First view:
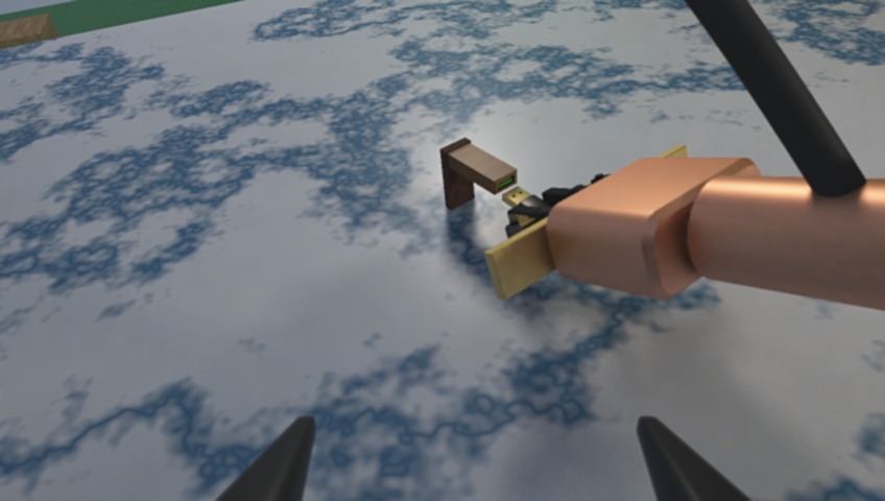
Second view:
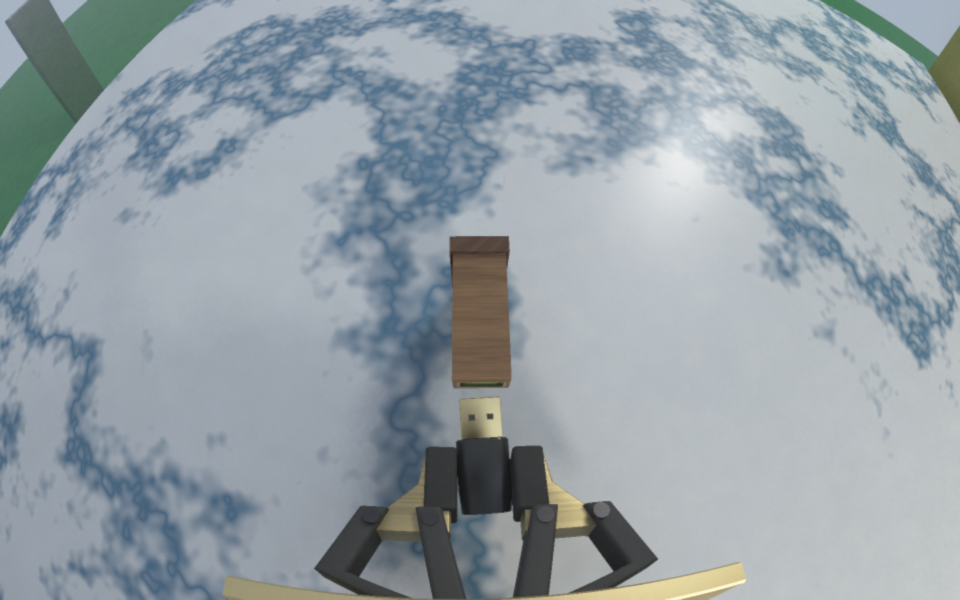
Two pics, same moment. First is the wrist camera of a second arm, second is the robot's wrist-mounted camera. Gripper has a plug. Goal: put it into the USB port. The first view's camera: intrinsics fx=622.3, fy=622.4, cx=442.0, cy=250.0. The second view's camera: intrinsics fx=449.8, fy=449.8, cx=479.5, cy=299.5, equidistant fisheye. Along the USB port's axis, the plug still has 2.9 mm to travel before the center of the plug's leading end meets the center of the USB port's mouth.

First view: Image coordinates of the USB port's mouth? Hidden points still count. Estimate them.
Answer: [506, 182]

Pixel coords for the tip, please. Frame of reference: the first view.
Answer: [509, 192]

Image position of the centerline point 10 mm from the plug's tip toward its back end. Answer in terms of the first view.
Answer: [522, 201]

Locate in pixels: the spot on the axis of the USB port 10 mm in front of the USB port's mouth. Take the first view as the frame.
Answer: [519, 189]

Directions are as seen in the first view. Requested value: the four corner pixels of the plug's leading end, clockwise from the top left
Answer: [501, 194], [517, 185], [516, 191], [501, 200]

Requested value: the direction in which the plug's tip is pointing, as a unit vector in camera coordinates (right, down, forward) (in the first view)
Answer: [-0.65, -0.52, 0.55]

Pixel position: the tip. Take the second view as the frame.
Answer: [479, 398]

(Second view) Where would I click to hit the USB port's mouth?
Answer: [481, 384]

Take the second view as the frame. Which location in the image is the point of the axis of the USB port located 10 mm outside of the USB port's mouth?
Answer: [482, 419]

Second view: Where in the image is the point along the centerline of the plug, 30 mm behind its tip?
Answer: [485, 499]

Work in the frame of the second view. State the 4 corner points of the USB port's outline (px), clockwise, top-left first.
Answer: [459, 382], [504, 382], [502, 386], [459, 387]

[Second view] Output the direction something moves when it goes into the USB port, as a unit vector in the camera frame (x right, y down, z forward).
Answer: [-0.02, -0.91, 0.42]

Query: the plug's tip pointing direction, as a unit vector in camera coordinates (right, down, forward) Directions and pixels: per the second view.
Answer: [-0.06, -0.95, 0.32]

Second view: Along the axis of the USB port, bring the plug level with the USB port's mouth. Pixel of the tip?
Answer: [479, 388]

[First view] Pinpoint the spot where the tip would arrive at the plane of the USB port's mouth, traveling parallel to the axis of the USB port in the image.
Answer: [505, 190]

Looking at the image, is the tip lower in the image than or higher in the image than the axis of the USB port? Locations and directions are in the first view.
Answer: Lower

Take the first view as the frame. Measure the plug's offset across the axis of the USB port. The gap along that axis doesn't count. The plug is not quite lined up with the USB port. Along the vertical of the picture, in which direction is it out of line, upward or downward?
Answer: Downward

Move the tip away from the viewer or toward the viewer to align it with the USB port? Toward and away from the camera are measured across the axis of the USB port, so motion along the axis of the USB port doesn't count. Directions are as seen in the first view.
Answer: Toward

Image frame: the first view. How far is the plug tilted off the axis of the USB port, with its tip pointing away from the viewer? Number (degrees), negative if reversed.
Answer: -6.4

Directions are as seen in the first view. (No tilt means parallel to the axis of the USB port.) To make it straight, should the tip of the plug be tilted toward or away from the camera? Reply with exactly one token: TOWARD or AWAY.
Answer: AWAY

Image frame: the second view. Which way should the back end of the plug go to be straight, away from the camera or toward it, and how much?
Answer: Toward the camera, 6.2 degrees.
